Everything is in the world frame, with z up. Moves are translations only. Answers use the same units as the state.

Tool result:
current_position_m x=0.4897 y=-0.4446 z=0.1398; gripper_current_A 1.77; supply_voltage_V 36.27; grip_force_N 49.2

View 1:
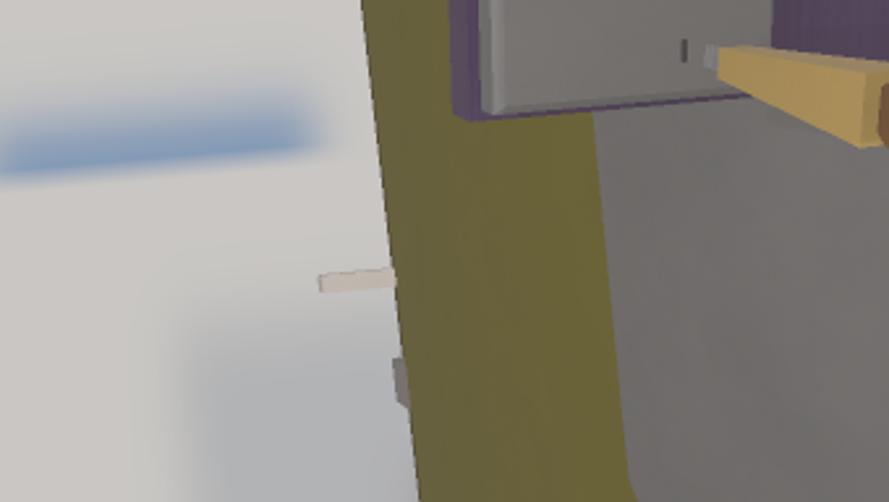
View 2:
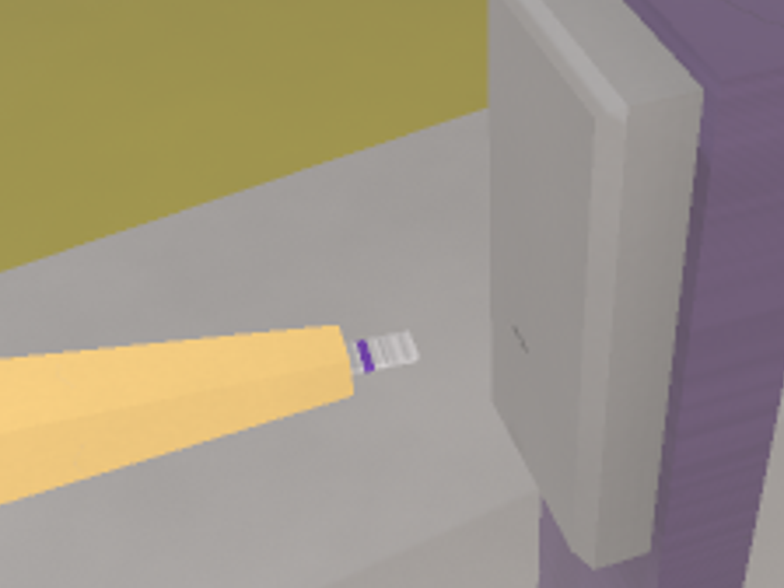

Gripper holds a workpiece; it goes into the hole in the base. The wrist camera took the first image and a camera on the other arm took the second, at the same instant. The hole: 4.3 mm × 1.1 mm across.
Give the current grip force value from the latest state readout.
49.2 N
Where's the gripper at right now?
x=0.4897 y=-0.4446 z=0.1398
